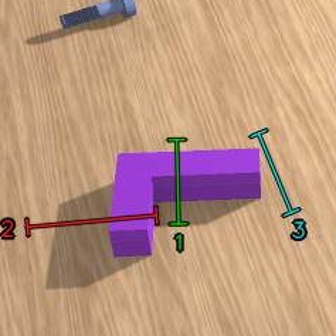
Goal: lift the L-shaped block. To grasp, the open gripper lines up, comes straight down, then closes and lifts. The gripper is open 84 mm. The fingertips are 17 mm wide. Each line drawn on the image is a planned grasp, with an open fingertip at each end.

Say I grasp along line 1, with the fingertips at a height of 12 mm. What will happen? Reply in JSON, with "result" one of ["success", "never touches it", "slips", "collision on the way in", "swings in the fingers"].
{"result": "success"}
